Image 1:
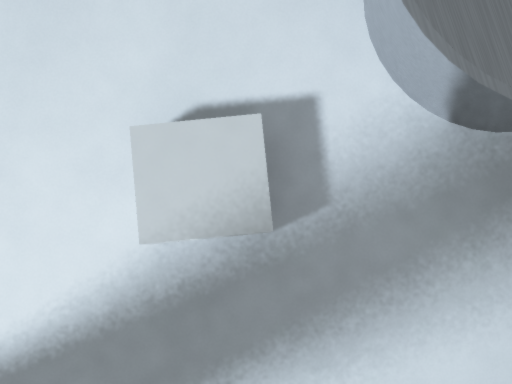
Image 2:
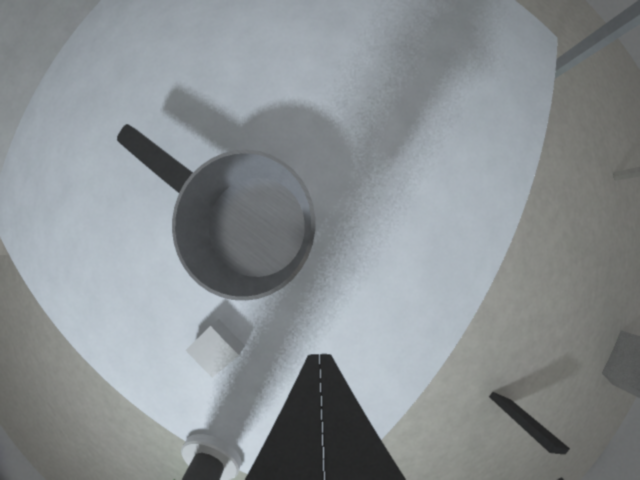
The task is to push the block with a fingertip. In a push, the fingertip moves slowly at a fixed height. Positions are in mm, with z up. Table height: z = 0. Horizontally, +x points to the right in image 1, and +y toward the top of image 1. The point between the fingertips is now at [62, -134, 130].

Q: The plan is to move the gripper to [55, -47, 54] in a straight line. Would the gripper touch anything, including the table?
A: No.
